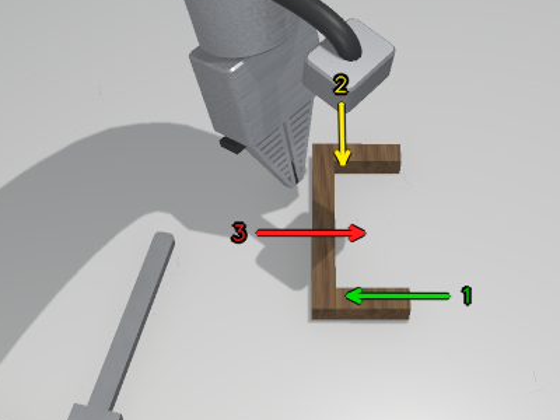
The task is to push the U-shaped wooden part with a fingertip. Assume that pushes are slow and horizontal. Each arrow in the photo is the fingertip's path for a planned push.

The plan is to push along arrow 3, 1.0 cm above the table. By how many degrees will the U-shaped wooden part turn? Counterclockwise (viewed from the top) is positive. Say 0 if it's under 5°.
14
